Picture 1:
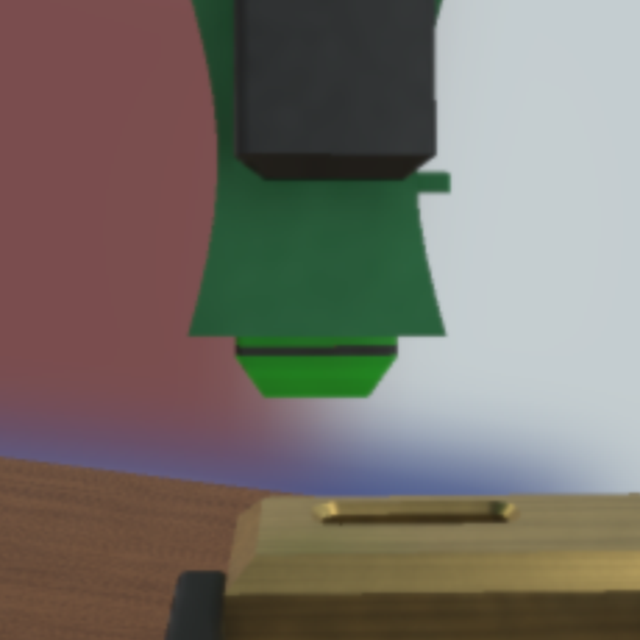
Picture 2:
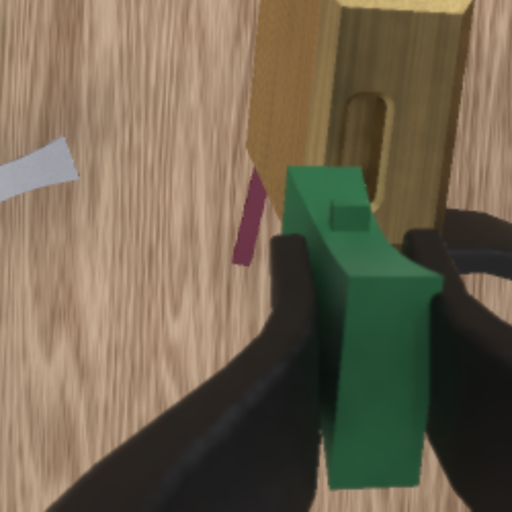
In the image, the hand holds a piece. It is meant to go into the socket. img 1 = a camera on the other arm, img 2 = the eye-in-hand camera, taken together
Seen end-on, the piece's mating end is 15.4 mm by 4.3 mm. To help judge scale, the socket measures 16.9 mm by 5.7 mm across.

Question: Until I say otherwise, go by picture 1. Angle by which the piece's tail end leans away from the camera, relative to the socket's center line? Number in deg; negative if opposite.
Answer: 0
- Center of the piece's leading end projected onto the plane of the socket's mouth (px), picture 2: (293, 208)
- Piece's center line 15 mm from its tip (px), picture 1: (316, 238)
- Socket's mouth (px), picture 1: (414, 512)
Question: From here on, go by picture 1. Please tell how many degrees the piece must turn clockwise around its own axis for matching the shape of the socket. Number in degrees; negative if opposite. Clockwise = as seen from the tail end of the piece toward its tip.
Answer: 1
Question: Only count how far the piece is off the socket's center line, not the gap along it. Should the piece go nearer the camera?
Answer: Yes
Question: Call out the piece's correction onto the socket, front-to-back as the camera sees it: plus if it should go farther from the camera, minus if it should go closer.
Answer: -9.3 mm
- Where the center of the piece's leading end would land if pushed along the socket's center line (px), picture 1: (317, 486)
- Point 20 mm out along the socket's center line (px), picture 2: (404, 206)
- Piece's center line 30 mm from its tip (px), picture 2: (362, 340)
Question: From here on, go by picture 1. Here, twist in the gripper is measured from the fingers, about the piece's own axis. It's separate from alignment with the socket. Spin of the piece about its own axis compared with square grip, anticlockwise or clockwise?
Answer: Clockwise
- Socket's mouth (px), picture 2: (364, 153)
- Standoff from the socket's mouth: 8.9 mm
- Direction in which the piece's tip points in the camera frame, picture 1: [0.00, 1.00, 0.08]
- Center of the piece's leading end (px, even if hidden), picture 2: (306, 233)
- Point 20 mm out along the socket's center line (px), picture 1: (413, 291)
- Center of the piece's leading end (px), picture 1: (316, 394)
